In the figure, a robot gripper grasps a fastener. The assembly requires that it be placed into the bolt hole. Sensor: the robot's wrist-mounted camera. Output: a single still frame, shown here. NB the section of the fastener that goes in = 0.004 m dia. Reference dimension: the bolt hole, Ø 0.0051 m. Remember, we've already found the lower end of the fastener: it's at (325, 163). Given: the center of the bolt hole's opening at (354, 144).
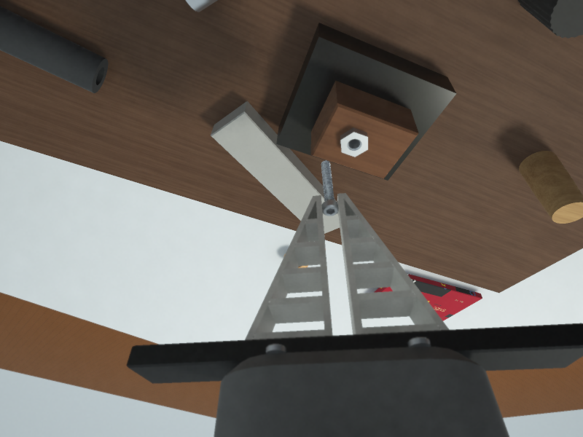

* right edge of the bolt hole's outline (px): (360, 144)
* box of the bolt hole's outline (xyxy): [348, 140, 360, 149]
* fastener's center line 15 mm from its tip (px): (328, 187)
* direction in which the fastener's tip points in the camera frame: [0.00, -0.75, 0.66]
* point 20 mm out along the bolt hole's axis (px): (357, 174)
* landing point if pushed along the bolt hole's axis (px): (325, 148)
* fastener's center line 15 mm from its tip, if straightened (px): (326, 187)
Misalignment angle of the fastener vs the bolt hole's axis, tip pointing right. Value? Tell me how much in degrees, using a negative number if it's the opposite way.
-3
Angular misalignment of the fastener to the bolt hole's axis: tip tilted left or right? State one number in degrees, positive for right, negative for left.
-3
